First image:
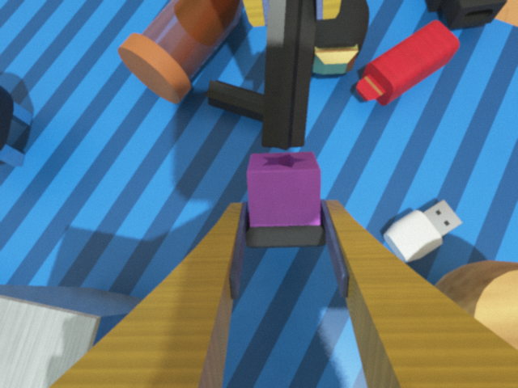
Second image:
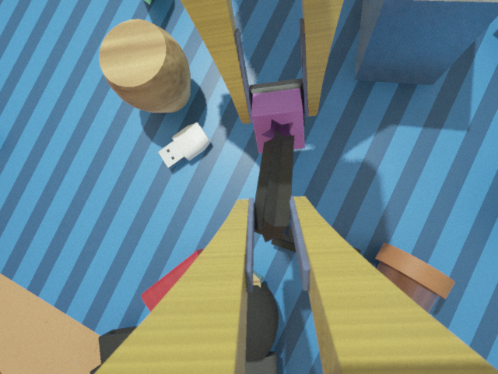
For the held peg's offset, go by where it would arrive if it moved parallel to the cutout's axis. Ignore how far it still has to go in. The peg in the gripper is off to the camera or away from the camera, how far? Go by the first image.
Away from the camera, 1.5 mm.
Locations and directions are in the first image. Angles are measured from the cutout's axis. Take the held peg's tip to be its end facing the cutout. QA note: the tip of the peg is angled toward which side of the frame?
Left
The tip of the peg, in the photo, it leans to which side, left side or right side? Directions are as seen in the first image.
left
